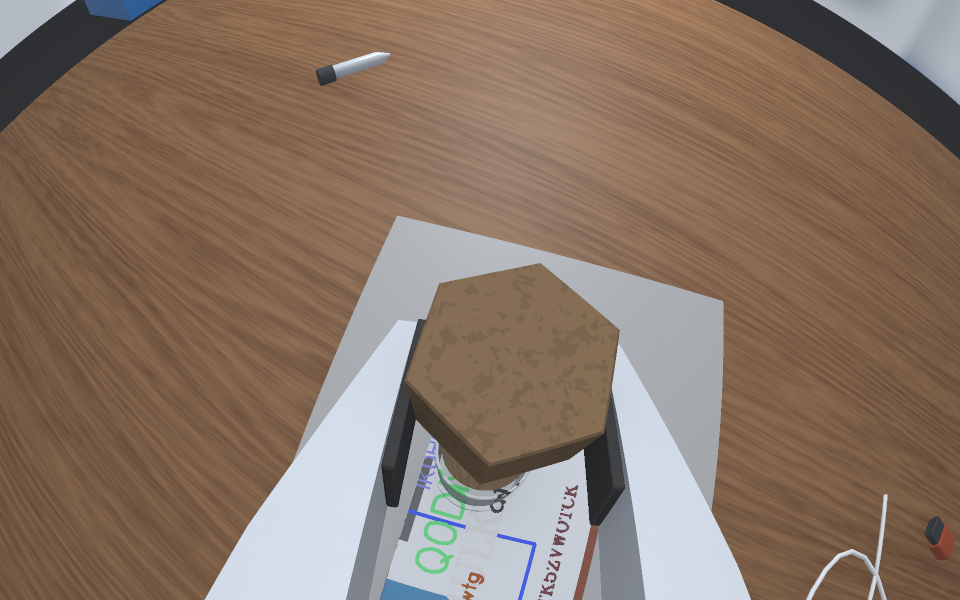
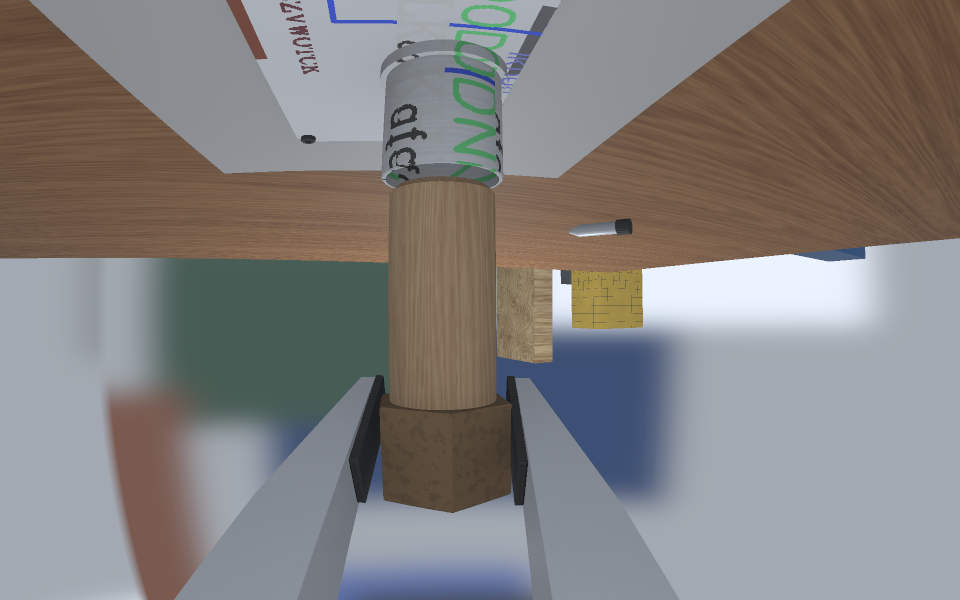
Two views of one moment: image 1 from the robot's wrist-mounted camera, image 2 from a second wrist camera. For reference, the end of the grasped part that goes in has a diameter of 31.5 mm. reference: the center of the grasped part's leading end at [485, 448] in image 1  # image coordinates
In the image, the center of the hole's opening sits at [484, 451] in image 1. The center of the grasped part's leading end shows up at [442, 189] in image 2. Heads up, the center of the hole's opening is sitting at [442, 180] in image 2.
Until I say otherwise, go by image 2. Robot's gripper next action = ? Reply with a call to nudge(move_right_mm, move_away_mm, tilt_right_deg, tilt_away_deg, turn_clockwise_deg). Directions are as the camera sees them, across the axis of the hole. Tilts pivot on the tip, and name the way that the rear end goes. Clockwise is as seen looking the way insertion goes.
nudge(0.0, -0.5, 0, 0, 0)
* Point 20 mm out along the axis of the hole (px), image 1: [488, 439]
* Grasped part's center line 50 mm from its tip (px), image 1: [498, 412]
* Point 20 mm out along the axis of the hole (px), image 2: [441, 246]
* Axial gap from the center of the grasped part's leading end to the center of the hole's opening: 2.6 mm
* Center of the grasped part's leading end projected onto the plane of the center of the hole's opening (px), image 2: [442, 180]
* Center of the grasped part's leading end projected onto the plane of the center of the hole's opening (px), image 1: [484, 449]
